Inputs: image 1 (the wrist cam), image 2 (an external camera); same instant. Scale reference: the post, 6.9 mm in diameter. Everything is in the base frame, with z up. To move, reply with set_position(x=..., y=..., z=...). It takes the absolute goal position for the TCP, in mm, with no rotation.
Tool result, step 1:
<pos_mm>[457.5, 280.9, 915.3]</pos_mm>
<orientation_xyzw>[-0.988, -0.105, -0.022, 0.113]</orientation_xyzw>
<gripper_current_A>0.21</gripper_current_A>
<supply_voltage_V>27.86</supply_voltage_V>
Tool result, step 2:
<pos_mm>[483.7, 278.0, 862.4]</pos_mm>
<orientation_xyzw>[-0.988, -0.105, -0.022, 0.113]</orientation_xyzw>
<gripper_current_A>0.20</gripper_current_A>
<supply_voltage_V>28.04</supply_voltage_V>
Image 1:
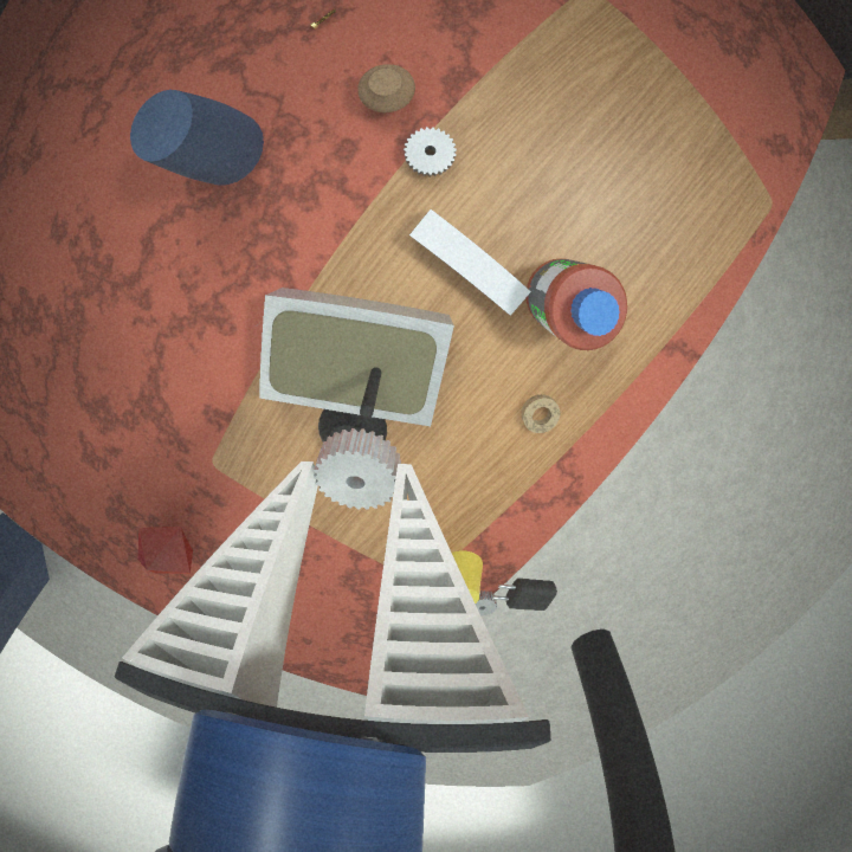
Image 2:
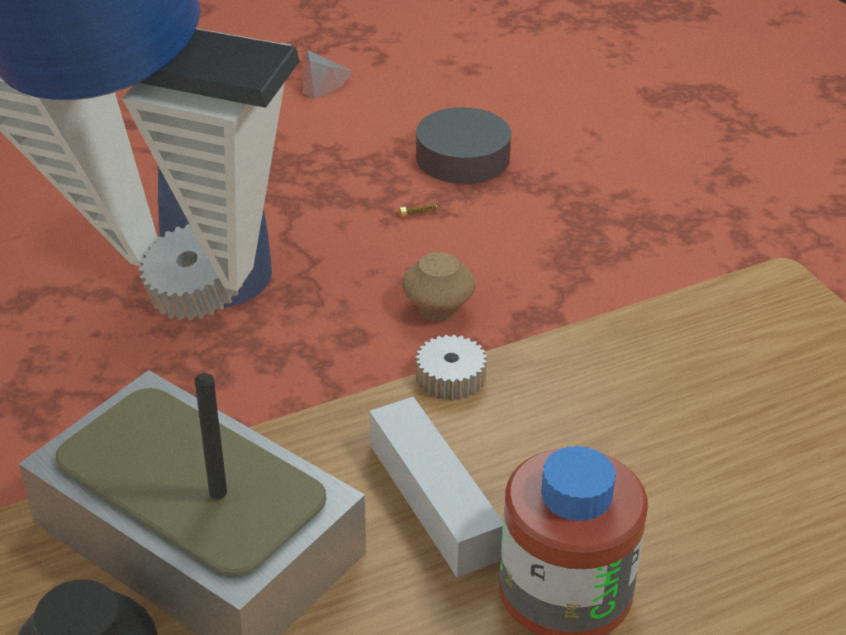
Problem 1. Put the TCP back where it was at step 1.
set_position(x=457.5, y=280.9, z=915.3)
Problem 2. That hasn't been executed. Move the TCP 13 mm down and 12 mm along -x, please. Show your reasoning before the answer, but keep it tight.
Now at [483.7, 278.0, 862.4]
Move by [-12.0, 0.0, -13.0]
x: 483.7 - 12.0 = 471.7
y: 278.0 + 0.0 = 278.0
z: 862.4 - 13.0 = 849.4
Final answer: set_position(x=471.7, y=278.0, z=849.4)
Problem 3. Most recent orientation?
[-0.988, -0.105, -0.022, 0.113]
